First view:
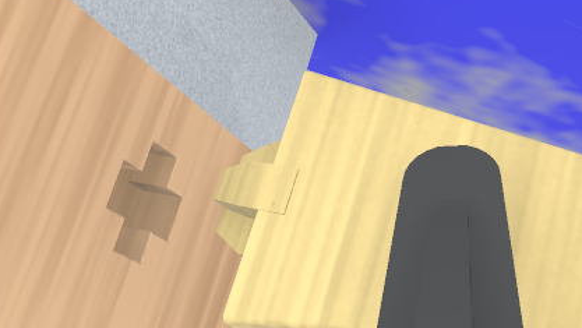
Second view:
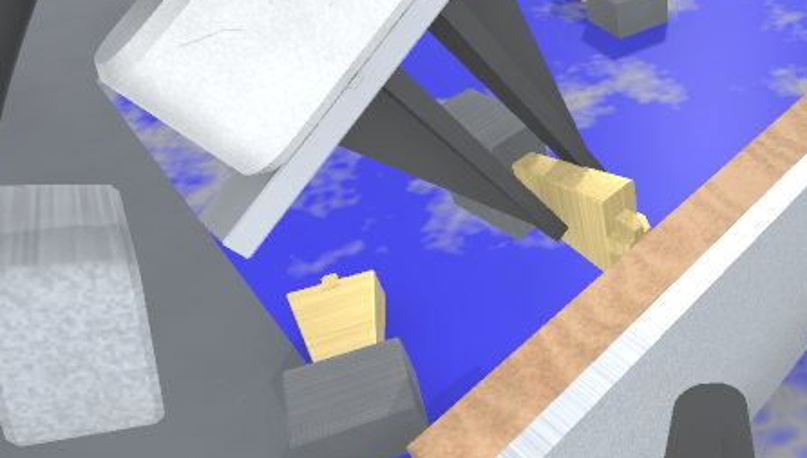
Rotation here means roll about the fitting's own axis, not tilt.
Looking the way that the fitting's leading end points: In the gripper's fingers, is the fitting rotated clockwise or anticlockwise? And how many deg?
Anticlockwise, 24°
